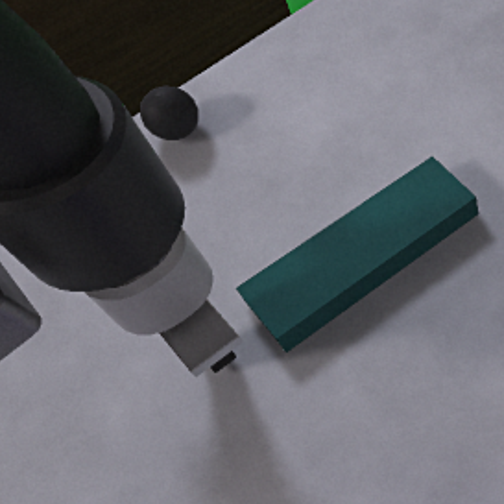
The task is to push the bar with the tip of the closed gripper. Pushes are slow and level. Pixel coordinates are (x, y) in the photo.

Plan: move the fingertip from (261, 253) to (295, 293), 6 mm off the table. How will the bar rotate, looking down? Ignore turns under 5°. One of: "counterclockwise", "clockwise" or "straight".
counterclockwise
